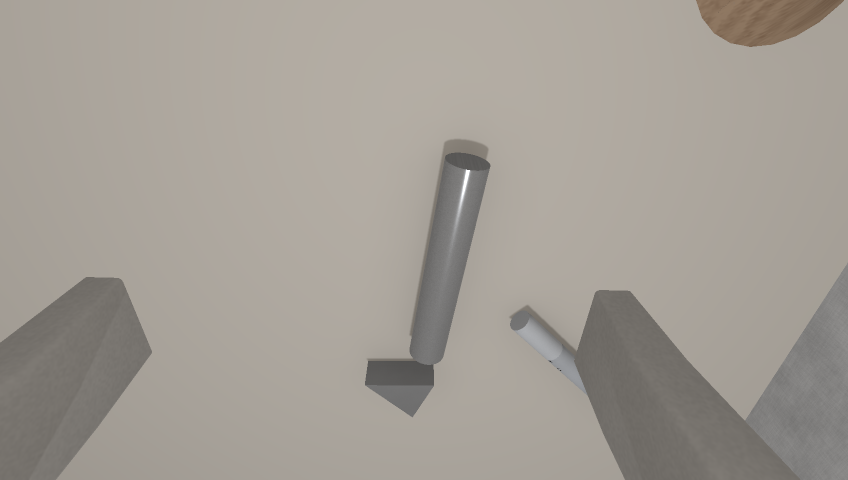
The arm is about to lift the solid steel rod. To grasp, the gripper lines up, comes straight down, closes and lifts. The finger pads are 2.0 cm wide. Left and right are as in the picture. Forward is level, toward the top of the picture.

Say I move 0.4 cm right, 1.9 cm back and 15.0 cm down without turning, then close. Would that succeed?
No
